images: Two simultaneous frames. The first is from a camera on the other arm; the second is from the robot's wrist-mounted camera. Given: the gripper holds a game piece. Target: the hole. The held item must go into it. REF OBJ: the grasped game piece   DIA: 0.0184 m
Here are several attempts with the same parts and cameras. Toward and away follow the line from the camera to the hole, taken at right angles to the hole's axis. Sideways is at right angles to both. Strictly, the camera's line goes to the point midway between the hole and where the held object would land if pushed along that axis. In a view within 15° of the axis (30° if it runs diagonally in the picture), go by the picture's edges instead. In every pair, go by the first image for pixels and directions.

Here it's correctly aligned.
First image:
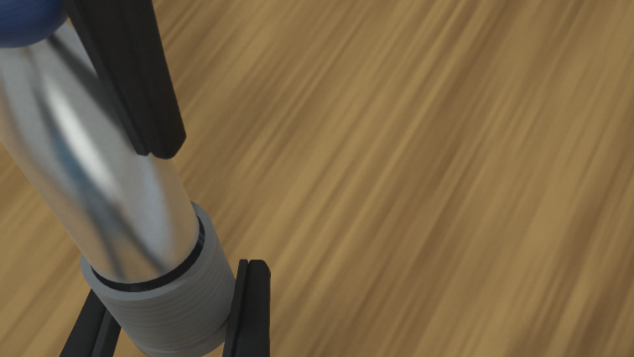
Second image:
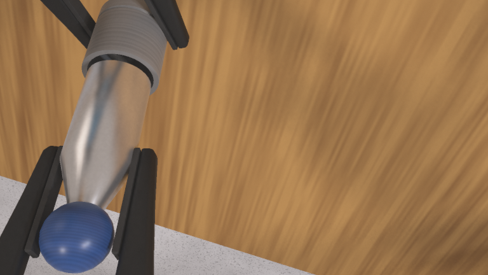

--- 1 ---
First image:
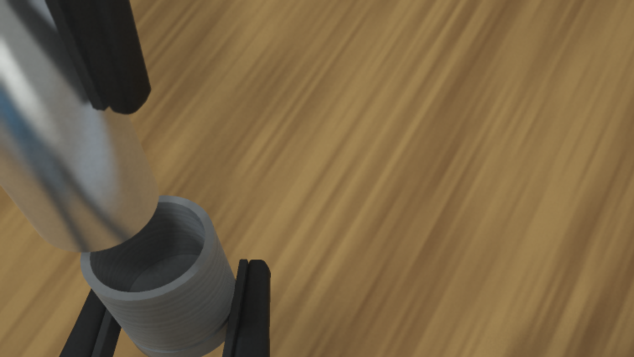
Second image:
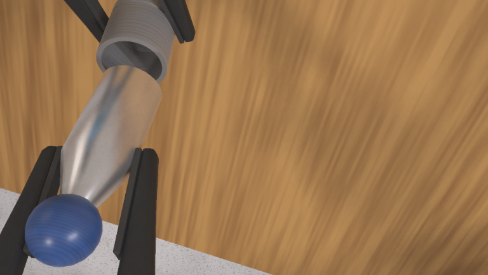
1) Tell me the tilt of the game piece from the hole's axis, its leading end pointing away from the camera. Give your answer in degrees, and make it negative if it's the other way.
7
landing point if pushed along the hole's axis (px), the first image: x=126, y=249
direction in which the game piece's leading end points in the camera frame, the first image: [-0.08, 0.54, 0.83]

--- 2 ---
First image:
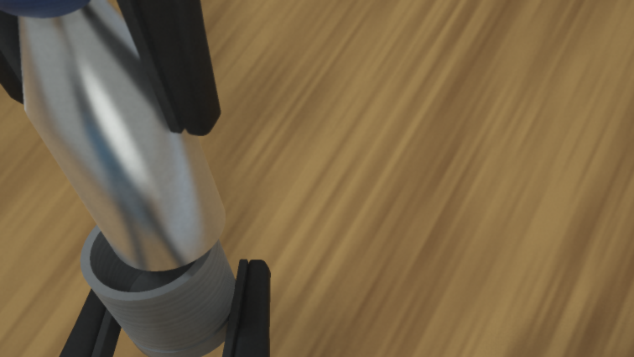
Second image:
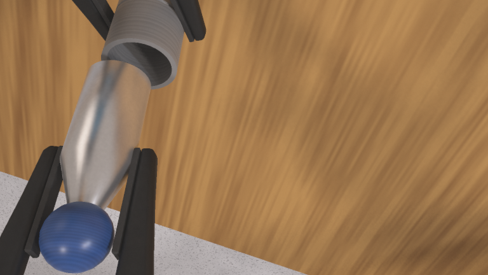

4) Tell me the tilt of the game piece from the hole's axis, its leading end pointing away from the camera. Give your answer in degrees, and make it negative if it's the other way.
-1
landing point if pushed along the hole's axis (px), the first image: x=179, y=244
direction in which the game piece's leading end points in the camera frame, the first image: [0.01, 0.62, 0.78]
